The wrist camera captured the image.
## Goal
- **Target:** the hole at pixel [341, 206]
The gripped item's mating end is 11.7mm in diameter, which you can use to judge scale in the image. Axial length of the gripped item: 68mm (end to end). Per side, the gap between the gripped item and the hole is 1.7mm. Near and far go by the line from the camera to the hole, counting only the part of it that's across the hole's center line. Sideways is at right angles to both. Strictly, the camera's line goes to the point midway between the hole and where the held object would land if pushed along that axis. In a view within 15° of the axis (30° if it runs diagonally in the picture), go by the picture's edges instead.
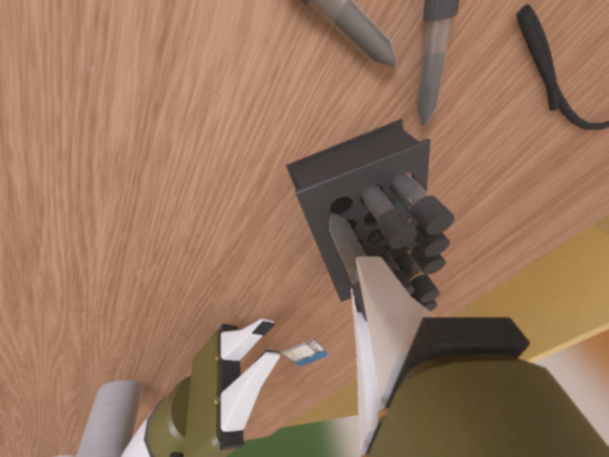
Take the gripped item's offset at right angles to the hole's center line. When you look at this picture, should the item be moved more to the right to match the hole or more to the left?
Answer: right
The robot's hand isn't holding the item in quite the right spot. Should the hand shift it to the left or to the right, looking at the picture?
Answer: It should shift it to the right.
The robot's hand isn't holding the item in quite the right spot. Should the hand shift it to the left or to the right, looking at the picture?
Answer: It should shift it to the right.
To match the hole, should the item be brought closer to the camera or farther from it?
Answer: Closer
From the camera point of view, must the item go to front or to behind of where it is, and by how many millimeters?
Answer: To front, 3 mm
